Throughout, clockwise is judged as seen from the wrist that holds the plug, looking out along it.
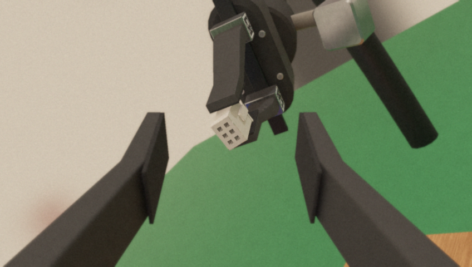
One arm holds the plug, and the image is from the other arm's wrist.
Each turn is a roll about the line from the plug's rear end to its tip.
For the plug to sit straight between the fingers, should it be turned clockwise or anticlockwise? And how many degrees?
Anticlockwise, 12 degrees
